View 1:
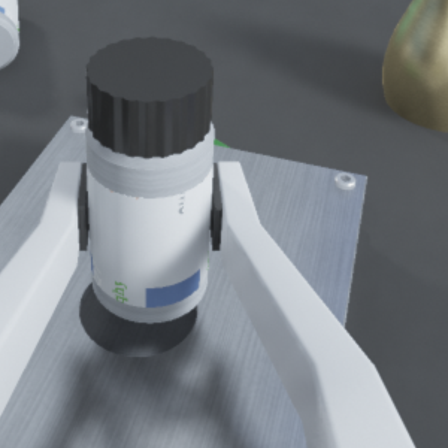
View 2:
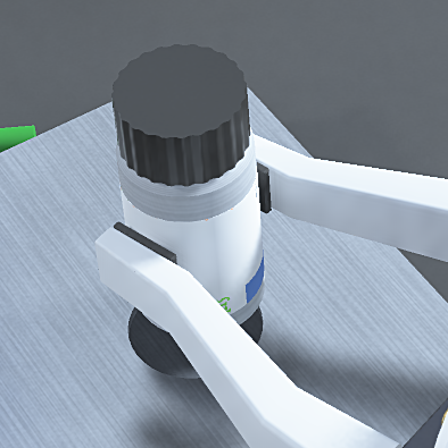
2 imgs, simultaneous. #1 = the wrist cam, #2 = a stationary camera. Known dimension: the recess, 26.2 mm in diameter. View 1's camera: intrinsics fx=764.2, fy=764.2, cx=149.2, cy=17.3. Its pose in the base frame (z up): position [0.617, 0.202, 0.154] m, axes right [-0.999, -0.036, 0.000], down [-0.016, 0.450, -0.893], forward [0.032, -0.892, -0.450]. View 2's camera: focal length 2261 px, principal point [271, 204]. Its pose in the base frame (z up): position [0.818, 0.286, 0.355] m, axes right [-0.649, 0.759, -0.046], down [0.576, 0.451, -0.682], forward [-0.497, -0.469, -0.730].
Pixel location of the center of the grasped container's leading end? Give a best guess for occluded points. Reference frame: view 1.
[149, 283]
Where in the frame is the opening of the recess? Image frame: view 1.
[138, 307]
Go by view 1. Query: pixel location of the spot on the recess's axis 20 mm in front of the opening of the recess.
[137, 238]
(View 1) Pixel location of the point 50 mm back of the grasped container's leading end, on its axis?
[149, 87]
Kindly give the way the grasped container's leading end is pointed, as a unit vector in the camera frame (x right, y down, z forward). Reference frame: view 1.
[0.00, 0.89, 0.45]
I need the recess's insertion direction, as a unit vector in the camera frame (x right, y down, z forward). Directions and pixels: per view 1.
[0.00, 0.89, 0.45]
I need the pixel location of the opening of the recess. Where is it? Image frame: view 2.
[195, 325]
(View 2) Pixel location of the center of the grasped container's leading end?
[200, 293]
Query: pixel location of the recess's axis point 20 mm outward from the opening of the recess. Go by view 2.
[187, 256]
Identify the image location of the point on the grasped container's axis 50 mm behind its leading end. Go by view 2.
[181, 108]
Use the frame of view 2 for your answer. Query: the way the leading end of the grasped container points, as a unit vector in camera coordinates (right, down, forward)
[0.05, 0.68, 0.73]
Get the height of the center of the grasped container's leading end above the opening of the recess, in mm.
7.0 mm
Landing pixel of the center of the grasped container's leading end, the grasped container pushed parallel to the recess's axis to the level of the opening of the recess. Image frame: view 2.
[203, 317]
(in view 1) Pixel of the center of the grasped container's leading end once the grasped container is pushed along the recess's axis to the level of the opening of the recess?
[149, 306]
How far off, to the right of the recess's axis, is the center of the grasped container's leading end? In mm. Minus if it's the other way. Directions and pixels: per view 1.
2.5
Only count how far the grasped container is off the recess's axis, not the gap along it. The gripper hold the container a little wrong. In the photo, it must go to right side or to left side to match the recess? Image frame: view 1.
Left side
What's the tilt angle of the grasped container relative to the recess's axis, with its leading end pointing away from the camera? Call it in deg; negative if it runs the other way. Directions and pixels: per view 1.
0.0
